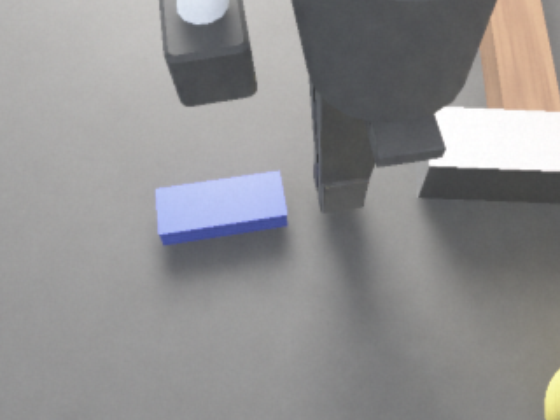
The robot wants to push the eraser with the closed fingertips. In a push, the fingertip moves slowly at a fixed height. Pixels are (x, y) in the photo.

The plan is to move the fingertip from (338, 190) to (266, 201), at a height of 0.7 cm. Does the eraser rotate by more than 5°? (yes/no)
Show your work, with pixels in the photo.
In the photo, it goes mostly left.
The center of mass is at (222, 207).
The push's line passes through the center of mass.
Pushing left, through the center of mass, slides it with almost no turn.
Answer: no
